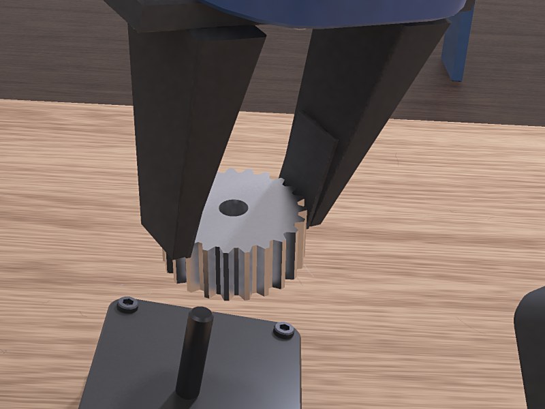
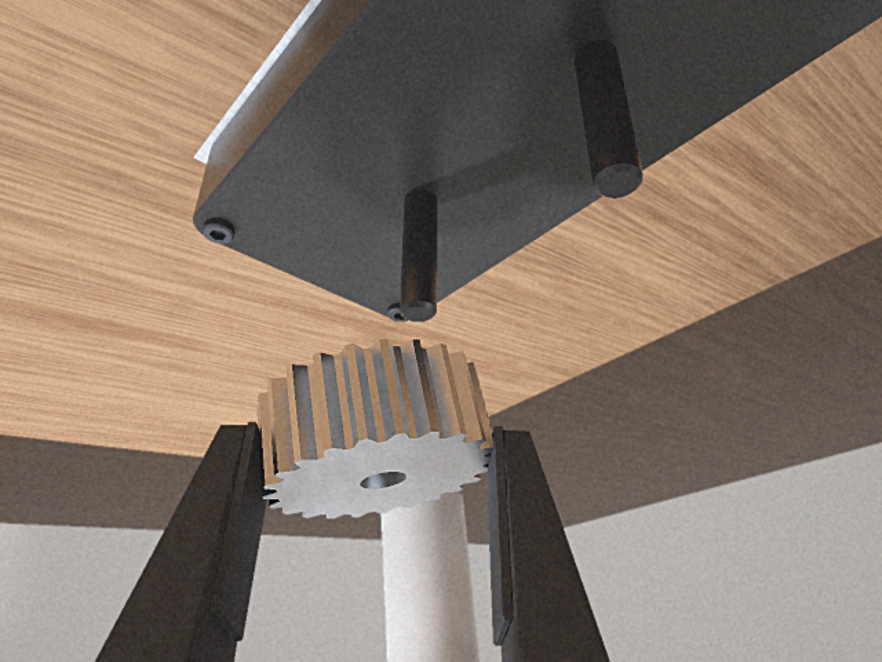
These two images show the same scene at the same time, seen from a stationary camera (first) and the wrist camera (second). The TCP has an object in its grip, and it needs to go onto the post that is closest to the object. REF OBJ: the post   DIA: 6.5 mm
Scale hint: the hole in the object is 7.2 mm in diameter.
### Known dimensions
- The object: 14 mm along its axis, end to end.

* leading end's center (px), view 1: (233, 254)
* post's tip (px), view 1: (201, 312)
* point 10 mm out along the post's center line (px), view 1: (207, 279)
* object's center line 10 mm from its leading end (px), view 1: (233, 222)
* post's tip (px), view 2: (418, 314)
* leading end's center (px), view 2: (370, 395)
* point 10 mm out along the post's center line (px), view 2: (416, 365)
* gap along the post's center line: 15 mm
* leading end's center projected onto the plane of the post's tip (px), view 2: (375, 315)
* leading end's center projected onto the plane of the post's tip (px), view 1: (224, 304)

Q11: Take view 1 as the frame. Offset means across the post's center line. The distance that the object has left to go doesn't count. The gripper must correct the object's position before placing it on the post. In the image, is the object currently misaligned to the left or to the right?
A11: To the right

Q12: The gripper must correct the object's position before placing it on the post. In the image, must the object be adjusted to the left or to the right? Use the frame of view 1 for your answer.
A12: To the left

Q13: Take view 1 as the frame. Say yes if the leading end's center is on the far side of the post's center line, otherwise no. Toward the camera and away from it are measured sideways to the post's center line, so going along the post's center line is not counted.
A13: yes

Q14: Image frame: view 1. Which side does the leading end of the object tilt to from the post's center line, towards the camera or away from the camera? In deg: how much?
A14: away, 6.9°

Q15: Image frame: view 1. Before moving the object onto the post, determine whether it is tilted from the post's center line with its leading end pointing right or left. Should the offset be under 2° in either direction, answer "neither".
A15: right

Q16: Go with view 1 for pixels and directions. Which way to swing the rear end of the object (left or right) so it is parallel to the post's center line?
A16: right

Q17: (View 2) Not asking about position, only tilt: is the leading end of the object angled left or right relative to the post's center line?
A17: left

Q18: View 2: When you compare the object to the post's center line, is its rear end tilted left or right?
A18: right

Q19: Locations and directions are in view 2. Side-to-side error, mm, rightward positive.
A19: -7 mm

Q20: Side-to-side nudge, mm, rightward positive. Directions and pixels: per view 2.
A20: 7 mm
